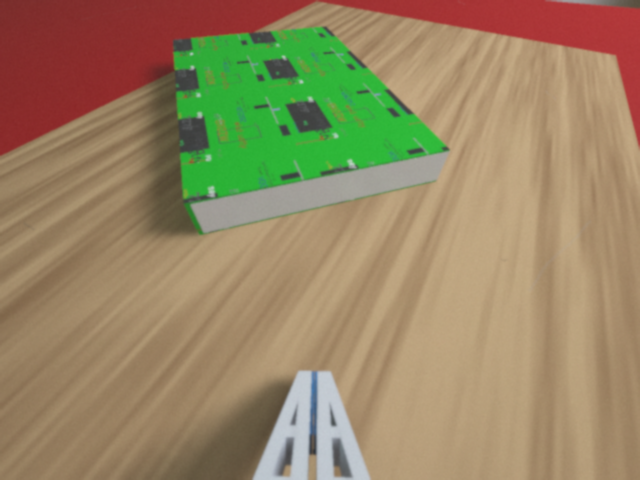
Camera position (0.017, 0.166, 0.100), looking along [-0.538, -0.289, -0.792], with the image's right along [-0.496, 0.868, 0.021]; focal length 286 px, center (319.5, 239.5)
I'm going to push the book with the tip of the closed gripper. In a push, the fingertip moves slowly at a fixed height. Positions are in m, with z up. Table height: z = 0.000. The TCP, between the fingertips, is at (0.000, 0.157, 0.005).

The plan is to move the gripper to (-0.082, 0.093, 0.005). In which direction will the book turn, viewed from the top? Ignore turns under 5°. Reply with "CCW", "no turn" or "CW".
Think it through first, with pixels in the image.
The push goes from (314, 379) to (289, 165).
In the image, it goes mostly up.
The center of mass is at (282, 98). Projected to the push's height, it's at (282, 105).
The push's line passes through the center of mass.
Pushing up, through the center of mass, slides it with almost no turn.
Answer: no turn
